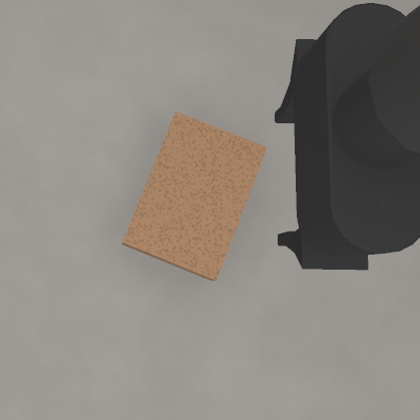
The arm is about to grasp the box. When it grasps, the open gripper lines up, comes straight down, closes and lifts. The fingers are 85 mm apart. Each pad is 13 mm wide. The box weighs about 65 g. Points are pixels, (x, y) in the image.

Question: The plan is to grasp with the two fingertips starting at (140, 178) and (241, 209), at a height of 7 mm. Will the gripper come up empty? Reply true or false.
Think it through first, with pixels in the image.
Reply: Way in: clear.
The fingers overlap it by 24 mm from their tips.
Width at the pads: 76 mm
Once gripped, the pads press on it about 5° from head-on.
Weight: about 65 g
Center of mass: (192, 196), 4 mm horizontally from the middle of where it's gripped
The pads can hold that.
Answer: false
